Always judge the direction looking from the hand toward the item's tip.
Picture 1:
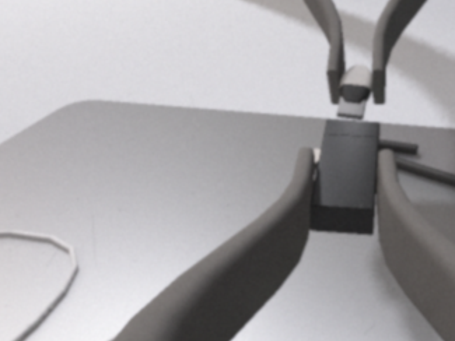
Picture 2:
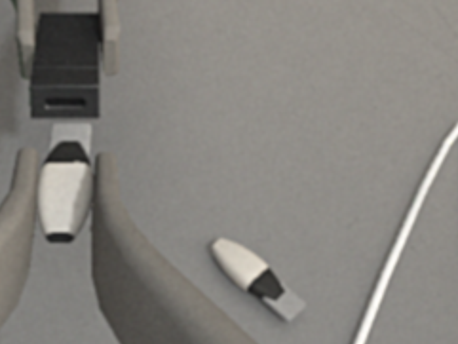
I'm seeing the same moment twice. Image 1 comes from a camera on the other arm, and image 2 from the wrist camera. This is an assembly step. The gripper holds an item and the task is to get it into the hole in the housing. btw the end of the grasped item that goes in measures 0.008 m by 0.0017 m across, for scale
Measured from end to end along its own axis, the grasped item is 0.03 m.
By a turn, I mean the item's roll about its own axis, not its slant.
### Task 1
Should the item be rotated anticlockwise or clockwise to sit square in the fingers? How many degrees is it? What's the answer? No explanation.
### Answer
7.1 degrees clockwise
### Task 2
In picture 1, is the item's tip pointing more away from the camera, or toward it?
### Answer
Toward
